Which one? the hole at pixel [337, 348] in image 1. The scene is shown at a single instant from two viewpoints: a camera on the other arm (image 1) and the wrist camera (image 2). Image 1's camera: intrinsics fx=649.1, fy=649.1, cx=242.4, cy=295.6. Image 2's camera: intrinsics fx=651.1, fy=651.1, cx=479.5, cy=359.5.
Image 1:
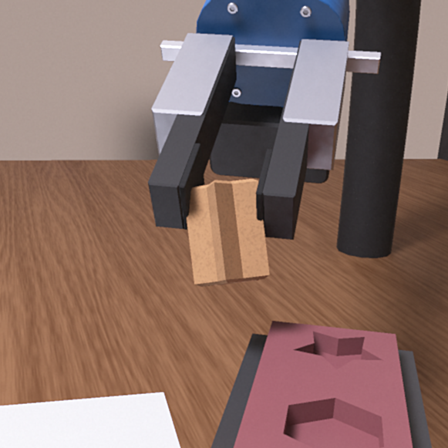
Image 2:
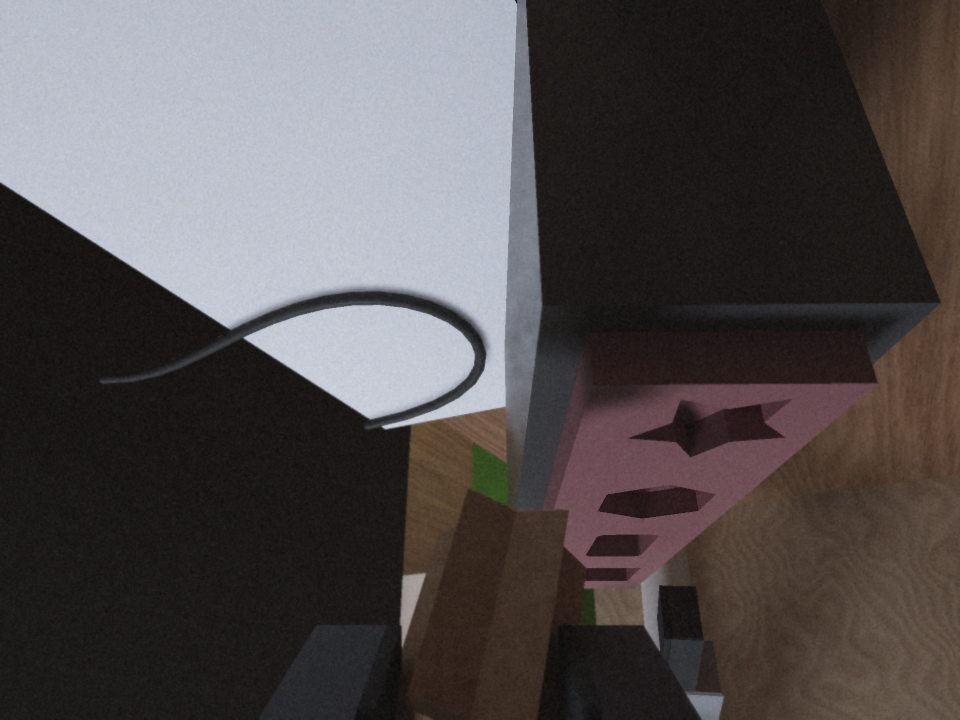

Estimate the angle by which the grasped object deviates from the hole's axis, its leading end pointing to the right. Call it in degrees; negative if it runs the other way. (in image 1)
11
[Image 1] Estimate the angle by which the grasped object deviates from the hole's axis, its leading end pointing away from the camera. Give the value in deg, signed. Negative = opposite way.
-20
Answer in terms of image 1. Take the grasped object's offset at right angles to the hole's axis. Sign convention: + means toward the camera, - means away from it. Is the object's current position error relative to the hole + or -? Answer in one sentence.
The error is -.
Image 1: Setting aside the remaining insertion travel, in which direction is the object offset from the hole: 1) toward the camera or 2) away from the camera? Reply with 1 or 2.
2
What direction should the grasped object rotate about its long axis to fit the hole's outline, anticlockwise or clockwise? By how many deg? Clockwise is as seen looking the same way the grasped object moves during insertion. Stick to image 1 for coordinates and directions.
1° anticlockwise
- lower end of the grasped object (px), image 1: (234, 282)
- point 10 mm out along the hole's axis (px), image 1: (340, 324)
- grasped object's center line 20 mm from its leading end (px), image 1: (228, 230)
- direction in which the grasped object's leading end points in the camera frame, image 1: [0.12, 0.99, 0.00]
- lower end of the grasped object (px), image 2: (514, 532)
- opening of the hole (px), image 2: (713, 428)
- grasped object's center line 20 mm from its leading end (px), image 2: (491, 635)
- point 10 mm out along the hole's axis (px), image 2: (722, 475)
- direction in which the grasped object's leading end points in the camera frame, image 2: [0.23, -0.66, 0.72]
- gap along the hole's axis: 21.5 mm
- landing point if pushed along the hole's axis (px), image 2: (511, 425)
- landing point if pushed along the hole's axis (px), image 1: (231, 334)
